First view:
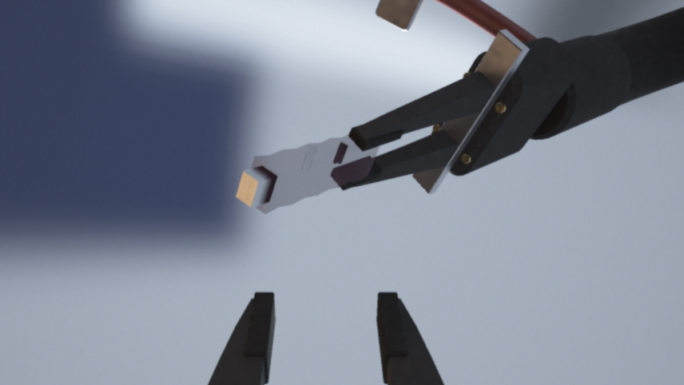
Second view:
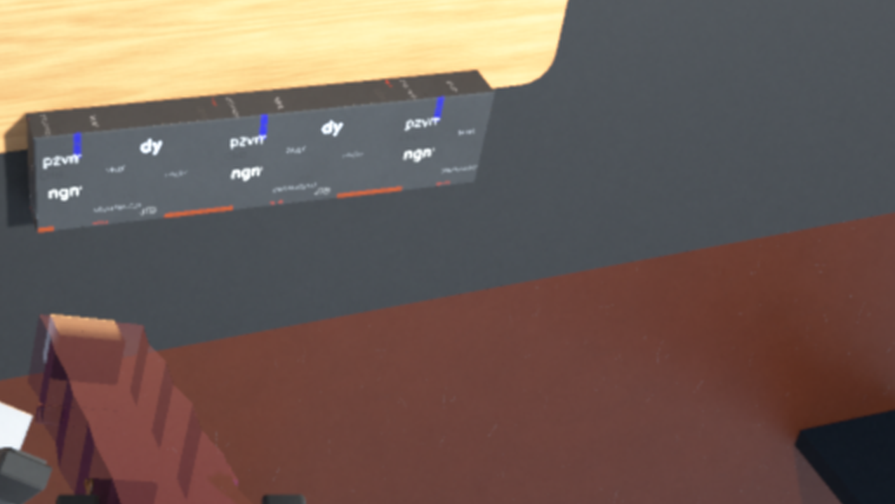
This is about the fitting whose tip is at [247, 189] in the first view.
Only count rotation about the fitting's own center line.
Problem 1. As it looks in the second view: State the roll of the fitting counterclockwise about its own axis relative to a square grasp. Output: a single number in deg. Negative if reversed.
-12
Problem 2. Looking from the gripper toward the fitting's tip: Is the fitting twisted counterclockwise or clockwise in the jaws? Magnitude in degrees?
12° clockwise
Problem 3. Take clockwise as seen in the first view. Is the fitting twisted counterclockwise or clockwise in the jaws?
counterclockwise
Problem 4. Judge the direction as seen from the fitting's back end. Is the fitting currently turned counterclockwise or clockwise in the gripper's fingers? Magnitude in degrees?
12° clockwise
